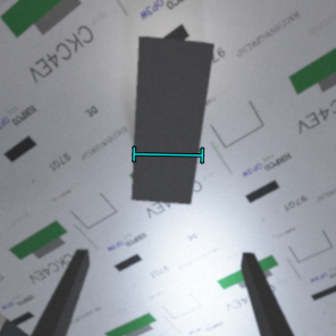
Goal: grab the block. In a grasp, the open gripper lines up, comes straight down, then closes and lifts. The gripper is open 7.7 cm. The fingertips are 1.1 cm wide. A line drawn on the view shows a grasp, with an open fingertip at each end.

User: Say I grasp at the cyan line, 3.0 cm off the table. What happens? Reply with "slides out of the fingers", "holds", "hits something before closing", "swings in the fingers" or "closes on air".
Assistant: holds
